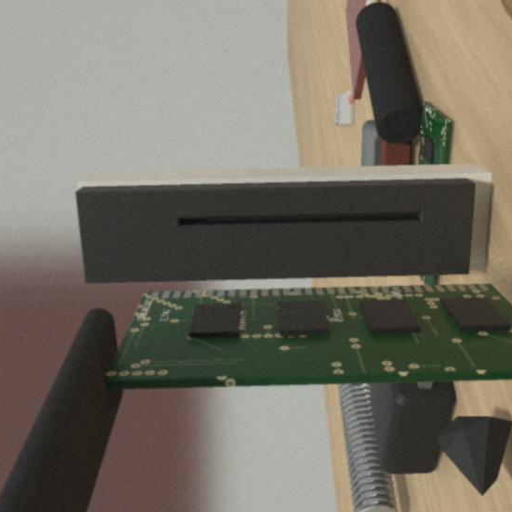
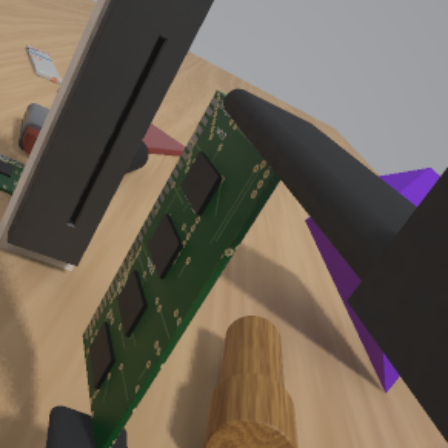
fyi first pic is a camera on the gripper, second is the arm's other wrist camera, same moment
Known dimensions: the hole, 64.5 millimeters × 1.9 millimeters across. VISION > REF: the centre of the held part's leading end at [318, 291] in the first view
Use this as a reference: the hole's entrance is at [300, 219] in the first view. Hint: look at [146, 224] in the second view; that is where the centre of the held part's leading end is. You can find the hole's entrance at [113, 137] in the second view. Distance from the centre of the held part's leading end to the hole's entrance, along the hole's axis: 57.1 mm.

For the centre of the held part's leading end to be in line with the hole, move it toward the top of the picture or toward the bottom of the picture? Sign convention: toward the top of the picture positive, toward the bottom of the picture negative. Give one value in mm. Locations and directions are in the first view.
-0.1
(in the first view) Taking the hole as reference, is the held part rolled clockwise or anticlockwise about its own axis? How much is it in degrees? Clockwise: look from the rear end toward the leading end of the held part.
0°
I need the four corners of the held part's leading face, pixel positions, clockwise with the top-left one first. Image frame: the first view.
[151, 291], [484, 283], [483, 291], [152, 299]
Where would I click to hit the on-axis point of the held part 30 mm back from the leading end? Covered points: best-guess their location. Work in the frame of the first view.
[335, 361]
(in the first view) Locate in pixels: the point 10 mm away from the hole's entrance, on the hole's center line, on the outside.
[302, 229]
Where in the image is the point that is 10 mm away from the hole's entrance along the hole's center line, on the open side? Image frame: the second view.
[118, 149]
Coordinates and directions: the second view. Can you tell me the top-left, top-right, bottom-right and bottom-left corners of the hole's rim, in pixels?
[158, 39], [164, 42], [74, 223], [69, 221]
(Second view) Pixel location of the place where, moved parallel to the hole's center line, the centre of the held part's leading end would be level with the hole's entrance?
[114, 138]
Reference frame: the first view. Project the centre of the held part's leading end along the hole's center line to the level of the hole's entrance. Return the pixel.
[300, 219]
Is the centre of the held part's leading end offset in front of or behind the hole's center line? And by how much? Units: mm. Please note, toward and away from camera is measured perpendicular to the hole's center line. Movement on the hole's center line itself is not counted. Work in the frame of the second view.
0.0 mm
